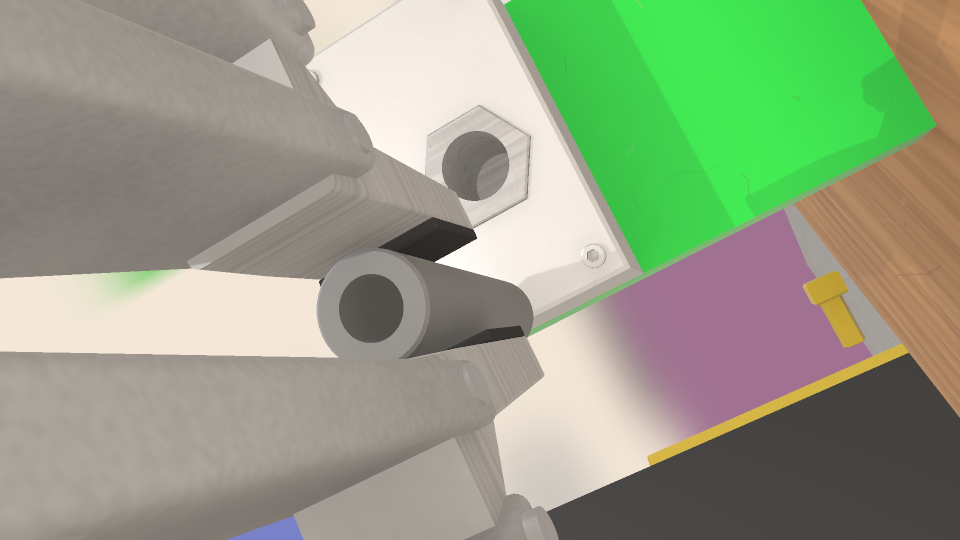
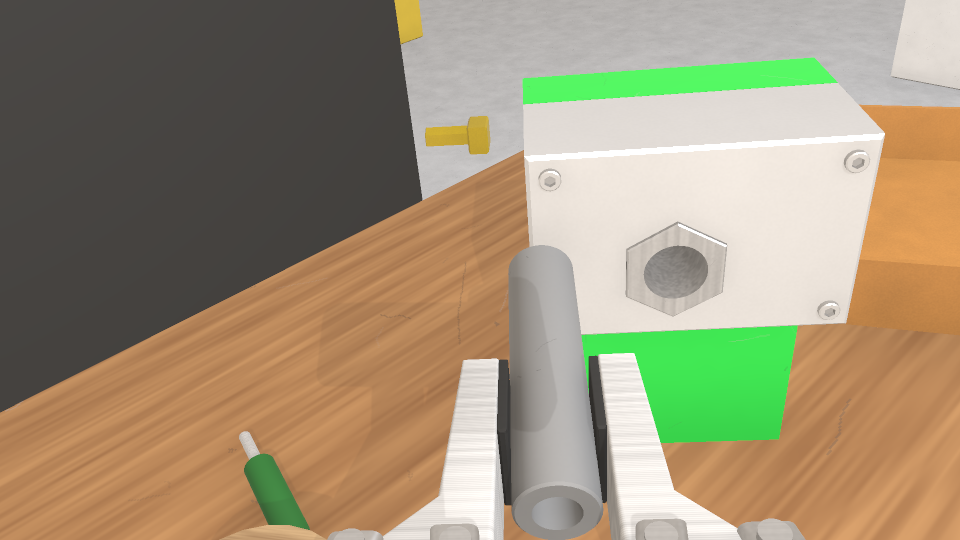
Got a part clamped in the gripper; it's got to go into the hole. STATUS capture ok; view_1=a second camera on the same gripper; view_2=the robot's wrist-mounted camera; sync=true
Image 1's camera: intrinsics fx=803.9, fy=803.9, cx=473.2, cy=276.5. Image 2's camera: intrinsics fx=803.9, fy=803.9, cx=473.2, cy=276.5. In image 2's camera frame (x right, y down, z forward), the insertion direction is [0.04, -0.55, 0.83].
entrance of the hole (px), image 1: (475, 165)
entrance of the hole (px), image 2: (675, 272)
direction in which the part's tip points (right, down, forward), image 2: [0.03, -0.59, 0.81]
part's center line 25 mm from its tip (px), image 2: (545, 344)
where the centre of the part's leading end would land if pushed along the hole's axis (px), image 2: (539, 251)
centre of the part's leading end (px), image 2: (540, 272)
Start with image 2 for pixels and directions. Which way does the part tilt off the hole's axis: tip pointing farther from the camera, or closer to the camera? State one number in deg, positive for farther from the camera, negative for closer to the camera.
-2.6
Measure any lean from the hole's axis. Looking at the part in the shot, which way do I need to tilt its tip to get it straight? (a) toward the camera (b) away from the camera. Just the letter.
b
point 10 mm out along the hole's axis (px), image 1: (461, 157)
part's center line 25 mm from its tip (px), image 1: (463, 314)
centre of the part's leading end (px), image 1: (497, 317)
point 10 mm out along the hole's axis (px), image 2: (683, 296)
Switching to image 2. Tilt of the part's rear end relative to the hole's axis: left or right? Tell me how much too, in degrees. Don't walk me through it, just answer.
0.5° right
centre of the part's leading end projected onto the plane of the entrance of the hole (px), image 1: (508, 316)
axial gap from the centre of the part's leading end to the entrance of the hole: 8.9 mm
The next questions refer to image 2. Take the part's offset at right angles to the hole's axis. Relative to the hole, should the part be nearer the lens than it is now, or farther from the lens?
Farther
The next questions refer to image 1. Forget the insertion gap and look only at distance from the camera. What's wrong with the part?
Too close to the camera.
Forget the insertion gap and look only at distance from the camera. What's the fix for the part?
Move it away from the camera.
